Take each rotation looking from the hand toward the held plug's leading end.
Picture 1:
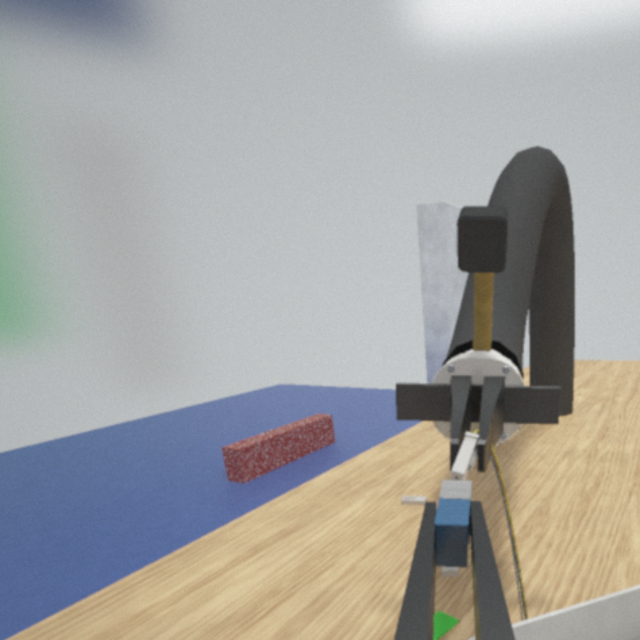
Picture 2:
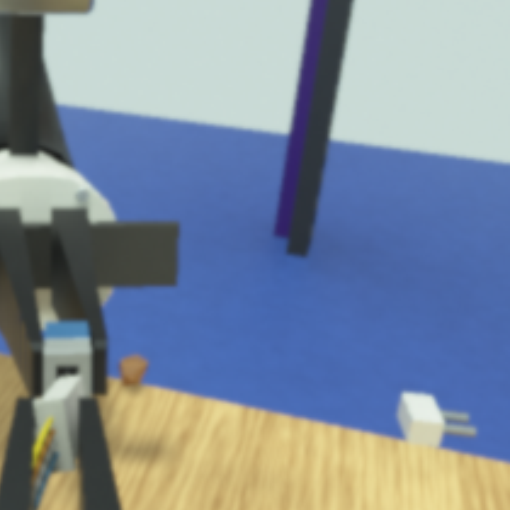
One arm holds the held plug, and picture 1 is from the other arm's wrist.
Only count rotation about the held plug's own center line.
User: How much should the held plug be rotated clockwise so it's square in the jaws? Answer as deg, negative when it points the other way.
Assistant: +10

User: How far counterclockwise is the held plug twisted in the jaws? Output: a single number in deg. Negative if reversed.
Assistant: +10
